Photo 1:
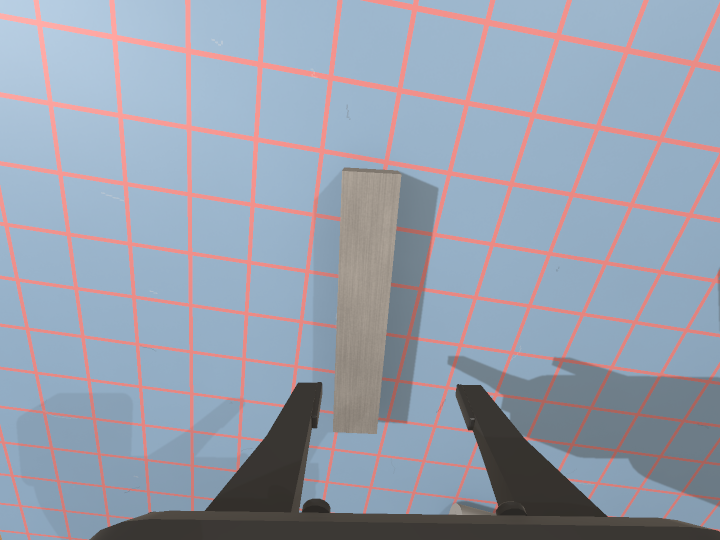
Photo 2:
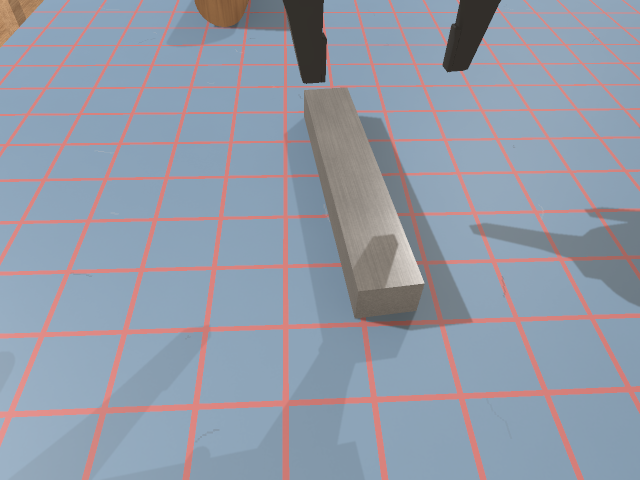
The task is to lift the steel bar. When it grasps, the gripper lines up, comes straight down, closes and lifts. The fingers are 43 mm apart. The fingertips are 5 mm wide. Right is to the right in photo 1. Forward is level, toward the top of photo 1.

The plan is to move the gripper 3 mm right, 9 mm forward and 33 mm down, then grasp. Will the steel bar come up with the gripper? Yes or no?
No
